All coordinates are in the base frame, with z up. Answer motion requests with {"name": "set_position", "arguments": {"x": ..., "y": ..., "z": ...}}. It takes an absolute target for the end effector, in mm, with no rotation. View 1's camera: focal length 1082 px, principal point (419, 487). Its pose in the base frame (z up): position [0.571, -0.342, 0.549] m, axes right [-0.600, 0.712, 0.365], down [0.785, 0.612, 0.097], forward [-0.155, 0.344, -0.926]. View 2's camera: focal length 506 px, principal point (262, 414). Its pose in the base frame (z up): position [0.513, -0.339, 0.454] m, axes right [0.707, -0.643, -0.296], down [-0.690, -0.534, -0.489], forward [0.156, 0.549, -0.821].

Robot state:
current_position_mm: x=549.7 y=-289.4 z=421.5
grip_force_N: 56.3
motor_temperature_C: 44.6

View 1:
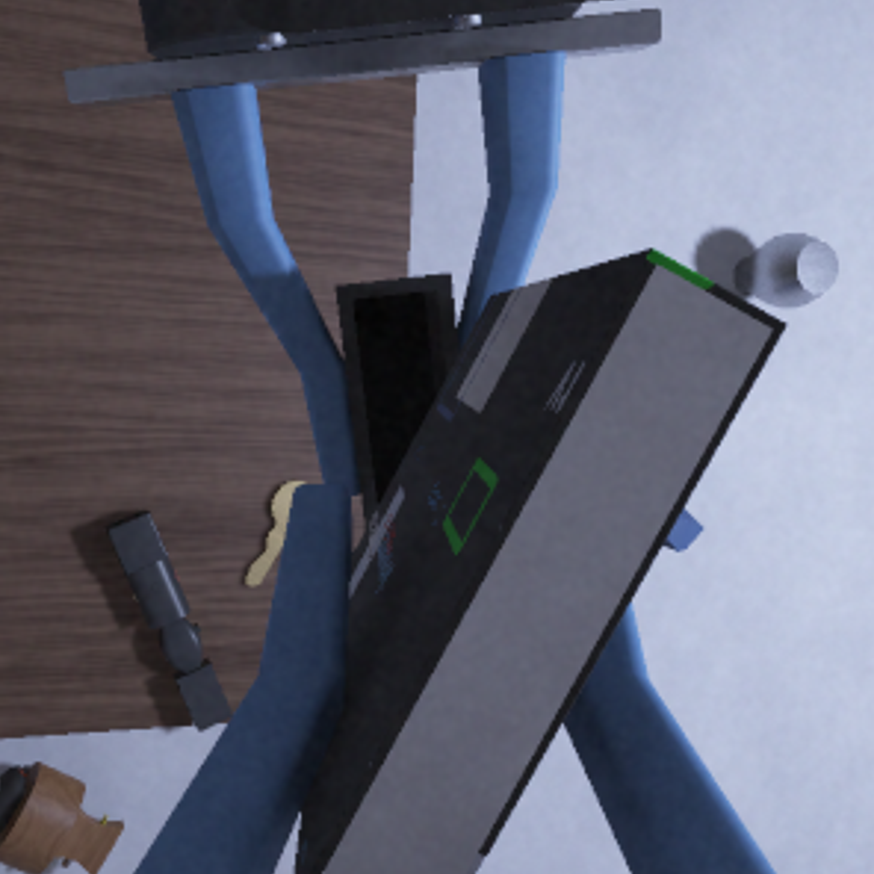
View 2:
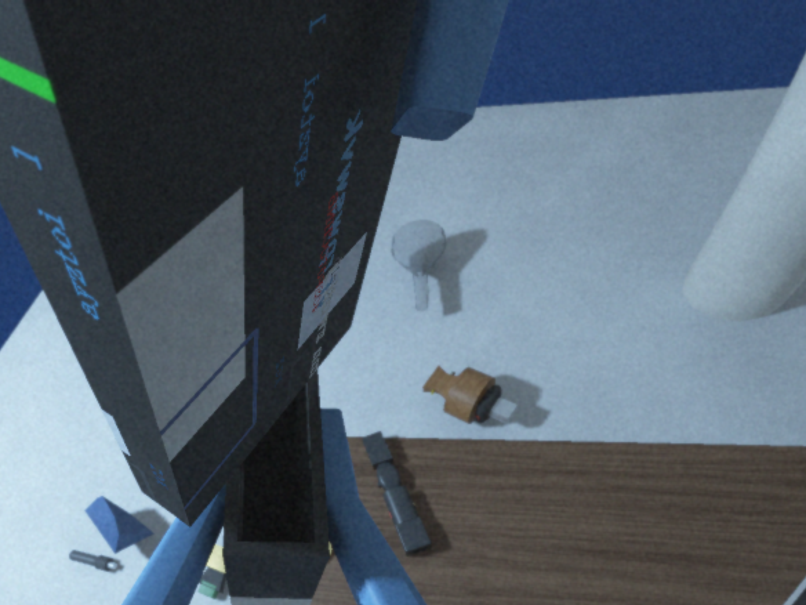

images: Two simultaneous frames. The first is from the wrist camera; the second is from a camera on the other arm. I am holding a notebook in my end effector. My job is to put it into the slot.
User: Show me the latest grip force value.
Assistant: 56.3 N

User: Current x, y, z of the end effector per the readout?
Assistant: x=549.7 y=-289.4 z=421.5
